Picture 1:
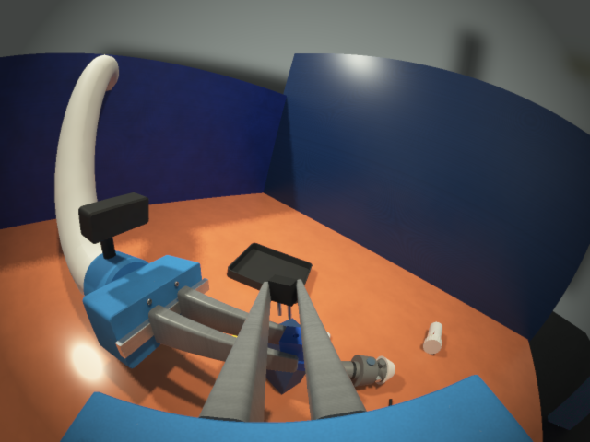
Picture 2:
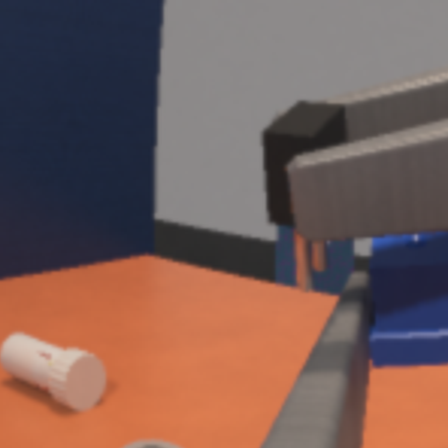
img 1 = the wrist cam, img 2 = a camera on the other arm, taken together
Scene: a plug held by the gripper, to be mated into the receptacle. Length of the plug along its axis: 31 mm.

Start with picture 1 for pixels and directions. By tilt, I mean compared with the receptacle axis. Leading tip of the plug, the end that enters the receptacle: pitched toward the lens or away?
Away
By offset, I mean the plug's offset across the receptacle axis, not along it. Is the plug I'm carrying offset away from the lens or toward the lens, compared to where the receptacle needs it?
It's offset away from the lens.
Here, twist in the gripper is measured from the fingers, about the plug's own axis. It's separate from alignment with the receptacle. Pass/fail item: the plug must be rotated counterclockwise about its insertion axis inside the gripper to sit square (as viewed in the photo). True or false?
True
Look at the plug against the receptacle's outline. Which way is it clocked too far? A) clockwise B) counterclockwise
A
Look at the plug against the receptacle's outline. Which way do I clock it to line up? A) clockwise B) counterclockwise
B
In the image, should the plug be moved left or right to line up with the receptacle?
Right
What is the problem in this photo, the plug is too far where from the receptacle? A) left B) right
A
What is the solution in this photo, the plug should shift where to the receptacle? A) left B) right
B
